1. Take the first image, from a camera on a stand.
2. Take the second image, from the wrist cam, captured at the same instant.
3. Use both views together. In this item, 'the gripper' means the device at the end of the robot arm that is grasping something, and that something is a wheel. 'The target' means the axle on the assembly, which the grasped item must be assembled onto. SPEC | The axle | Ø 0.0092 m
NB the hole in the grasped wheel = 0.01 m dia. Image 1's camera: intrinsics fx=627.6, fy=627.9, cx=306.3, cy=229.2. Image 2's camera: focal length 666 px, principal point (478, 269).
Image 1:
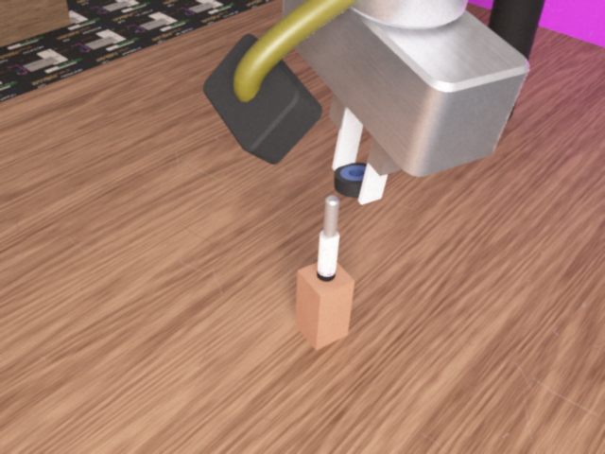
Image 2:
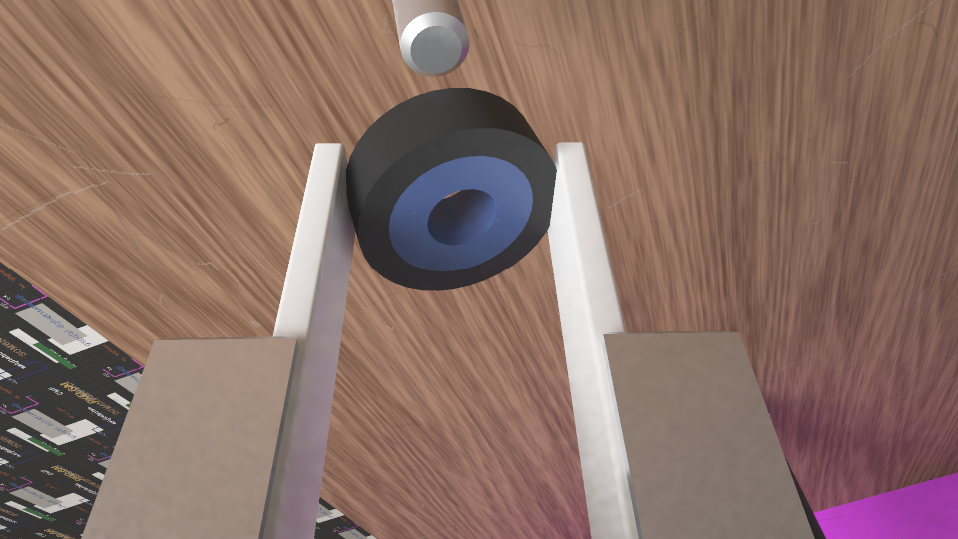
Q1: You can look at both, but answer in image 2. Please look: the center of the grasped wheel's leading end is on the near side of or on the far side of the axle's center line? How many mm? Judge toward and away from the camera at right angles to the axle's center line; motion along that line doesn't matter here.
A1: far side, 17.3 mm
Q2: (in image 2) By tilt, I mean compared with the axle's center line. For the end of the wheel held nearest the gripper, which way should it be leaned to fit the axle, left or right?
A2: left
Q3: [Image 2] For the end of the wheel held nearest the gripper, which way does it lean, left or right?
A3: right
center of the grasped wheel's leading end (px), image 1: (356, 187)
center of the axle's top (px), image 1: (332, 198)
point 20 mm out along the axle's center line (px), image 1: (334, 173)
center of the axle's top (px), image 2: (436, 50)
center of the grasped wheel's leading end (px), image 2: (441, 172)
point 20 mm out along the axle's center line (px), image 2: (457, 141)
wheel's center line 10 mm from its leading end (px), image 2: (462, 216)
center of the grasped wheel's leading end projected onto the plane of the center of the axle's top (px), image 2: (438, 157)
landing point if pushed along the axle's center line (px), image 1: (355, 191)
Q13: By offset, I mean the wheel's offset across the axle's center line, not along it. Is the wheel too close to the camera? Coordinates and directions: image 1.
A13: No.
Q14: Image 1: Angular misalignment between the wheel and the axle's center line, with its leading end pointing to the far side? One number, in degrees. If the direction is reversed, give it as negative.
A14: -7
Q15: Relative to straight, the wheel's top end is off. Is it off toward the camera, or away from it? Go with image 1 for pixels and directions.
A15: away
